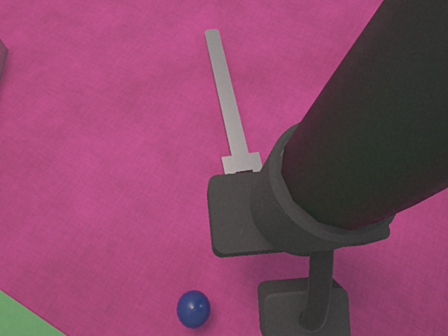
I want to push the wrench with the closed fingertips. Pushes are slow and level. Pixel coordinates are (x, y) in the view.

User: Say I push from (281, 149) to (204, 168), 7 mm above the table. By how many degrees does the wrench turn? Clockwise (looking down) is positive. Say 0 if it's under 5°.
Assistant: 30
